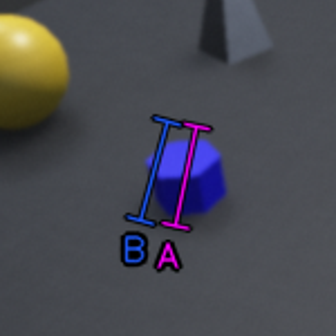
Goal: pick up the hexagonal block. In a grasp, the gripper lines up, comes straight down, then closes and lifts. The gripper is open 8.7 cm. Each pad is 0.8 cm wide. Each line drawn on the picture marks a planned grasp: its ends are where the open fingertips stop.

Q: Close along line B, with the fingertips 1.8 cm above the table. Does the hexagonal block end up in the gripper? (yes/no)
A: no
